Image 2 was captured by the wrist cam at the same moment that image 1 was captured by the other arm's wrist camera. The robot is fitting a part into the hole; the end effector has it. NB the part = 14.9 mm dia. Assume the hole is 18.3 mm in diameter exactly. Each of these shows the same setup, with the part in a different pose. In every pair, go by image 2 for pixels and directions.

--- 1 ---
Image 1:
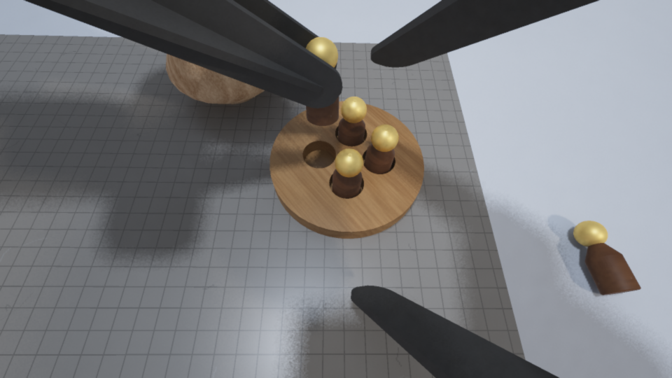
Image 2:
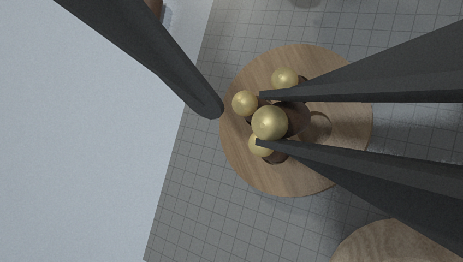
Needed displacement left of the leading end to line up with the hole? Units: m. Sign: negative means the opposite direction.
-0.002
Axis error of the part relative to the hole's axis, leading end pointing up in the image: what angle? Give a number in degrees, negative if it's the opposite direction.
16
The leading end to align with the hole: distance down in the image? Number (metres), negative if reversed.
0.000
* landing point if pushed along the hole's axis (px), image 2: (309, 128)

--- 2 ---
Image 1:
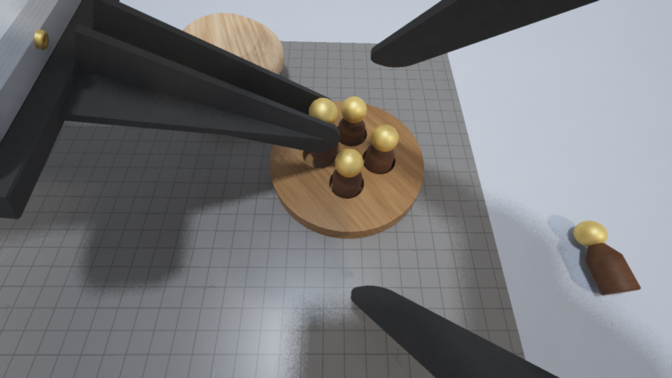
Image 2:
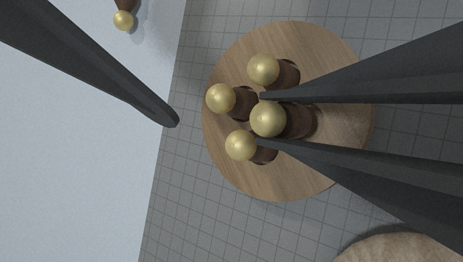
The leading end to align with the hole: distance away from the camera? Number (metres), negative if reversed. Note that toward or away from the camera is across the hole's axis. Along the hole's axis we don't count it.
-0.002
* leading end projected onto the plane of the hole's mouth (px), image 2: (298, 121)

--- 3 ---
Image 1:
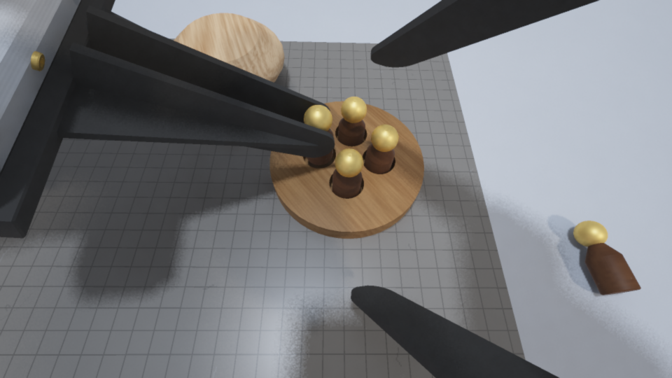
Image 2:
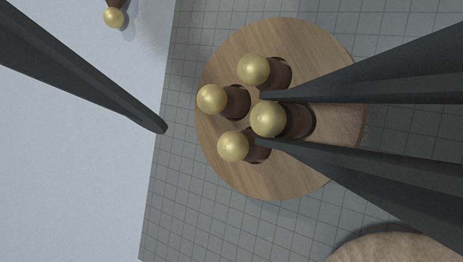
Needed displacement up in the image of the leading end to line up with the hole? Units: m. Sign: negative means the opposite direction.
0.000
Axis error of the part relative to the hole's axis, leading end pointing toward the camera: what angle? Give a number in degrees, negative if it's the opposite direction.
0
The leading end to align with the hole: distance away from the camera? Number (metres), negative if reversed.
0.000
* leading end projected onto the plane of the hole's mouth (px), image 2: (295, 121)

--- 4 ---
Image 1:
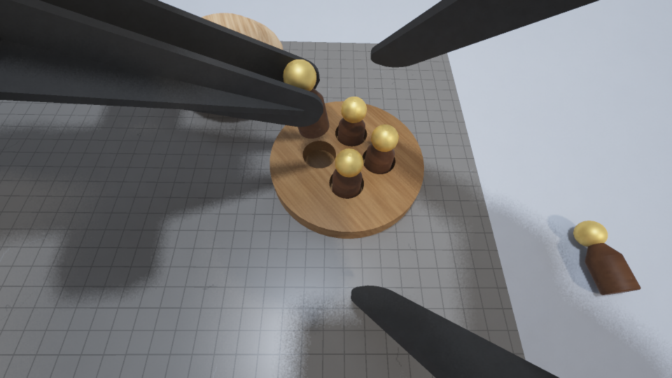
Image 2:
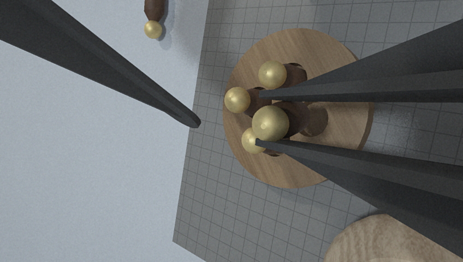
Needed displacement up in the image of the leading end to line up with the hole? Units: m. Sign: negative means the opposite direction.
0.000
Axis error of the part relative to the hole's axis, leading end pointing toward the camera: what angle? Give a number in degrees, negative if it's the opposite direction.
-10
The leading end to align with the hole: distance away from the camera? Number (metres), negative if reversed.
0.002
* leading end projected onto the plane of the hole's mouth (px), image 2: (314, 118)

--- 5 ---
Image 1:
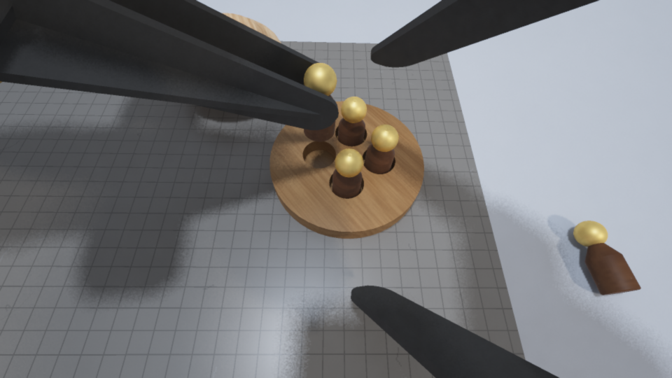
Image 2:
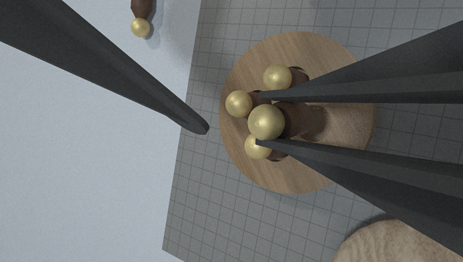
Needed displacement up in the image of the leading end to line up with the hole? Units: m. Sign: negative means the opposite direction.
-0.002
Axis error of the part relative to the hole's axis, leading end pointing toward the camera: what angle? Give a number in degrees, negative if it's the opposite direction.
2
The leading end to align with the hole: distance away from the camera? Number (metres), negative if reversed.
0.000
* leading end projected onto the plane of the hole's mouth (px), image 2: (312, 119)

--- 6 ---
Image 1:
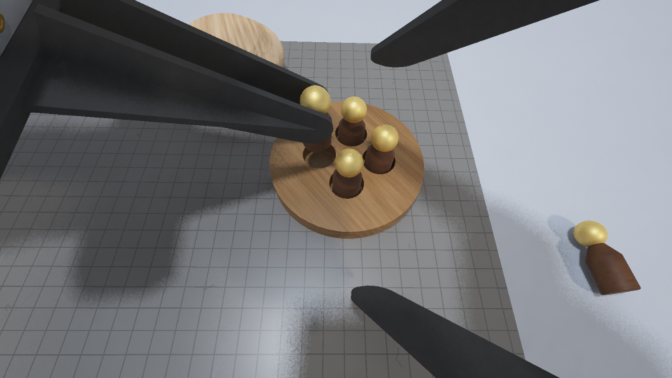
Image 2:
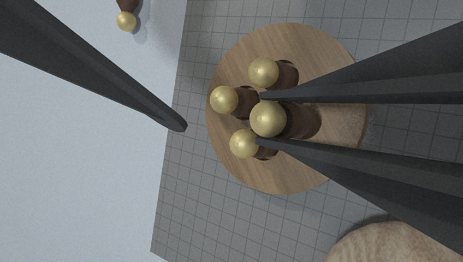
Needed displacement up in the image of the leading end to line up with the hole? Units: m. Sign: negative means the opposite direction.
0.001
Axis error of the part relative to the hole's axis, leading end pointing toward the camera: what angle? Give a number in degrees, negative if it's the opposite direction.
0
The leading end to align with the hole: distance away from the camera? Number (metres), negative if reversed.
0.001
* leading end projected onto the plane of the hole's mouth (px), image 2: (304, 121)
